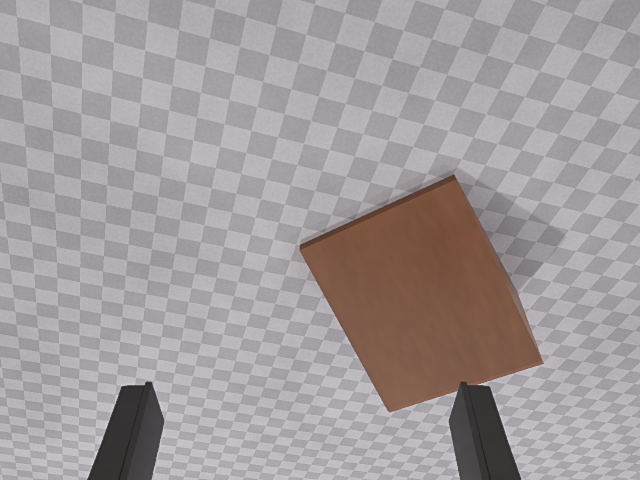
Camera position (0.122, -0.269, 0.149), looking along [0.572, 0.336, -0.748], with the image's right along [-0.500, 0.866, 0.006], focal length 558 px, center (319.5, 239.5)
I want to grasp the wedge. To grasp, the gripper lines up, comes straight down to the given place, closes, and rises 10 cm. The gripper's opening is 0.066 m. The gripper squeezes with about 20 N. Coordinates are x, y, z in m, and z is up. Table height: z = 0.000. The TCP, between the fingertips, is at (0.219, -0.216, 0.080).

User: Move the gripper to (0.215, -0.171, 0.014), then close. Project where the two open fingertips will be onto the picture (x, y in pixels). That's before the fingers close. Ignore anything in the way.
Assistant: (332, 258) and (528, 259)

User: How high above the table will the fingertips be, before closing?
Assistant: 0.014 m

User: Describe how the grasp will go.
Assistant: It slips out of the fingers as they lift.
